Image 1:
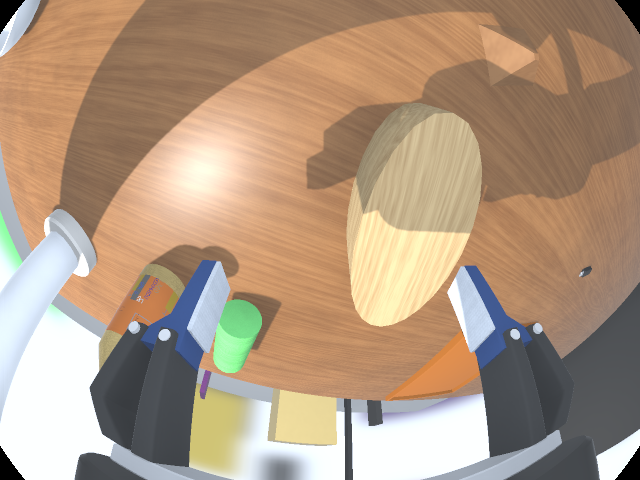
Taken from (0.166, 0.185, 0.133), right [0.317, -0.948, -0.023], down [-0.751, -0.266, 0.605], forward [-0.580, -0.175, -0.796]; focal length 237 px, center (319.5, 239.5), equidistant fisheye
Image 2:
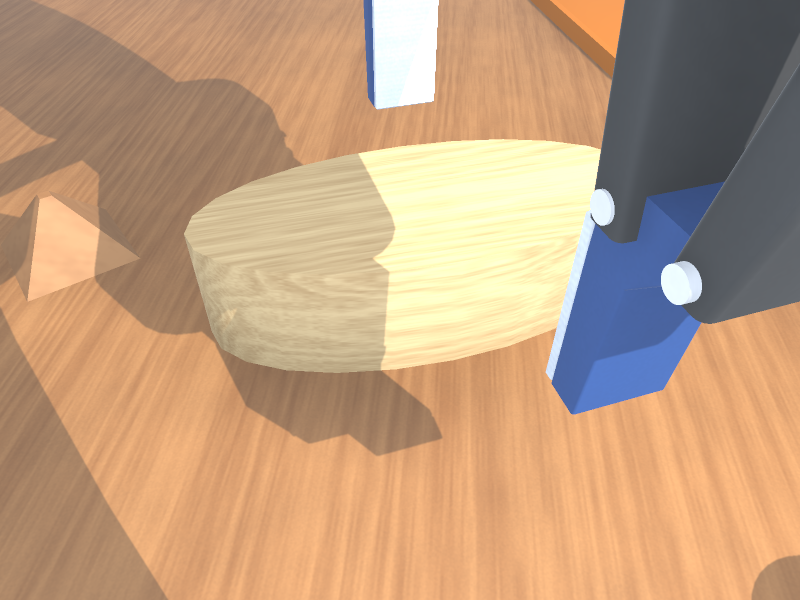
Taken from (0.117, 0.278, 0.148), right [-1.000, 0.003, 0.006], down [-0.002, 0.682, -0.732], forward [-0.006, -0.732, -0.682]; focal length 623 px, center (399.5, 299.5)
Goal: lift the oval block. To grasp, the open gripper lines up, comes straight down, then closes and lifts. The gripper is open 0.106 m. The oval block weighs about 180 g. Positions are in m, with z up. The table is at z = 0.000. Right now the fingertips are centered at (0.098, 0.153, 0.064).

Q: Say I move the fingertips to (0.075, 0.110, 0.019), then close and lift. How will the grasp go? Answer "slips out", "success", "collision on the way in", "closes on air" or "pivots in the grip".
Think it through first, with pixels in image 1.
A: Open fingertips: (307, 265) and (451, 266)
Their height above the table: 0.019 m
Way in: clear.
The fingers overlap it by 0.022 m from their tips.
Width at the pads: 0.060 m
Once gripped, the pads press on it about 10° from head-on.
Weight: about 180 g
Center of mass: (403, 230), 0.032 m horizontally from the middle of where it's gripped
The pads can hold that.
Answer: success

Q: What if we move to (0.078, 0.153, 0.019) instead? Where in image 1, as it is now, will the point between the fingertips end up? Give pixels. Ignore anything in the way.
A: (328, 248)

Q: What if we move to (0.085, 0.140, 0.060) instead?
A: (357, 297)

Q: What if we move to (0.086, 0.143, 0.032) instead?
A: (349, 256)

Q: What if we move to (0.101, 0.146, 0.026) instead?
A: (353, 229)

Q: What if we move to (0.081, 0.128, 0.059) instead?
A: (374, 305)

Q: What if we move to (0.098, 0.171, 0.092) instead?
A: (297, 330)
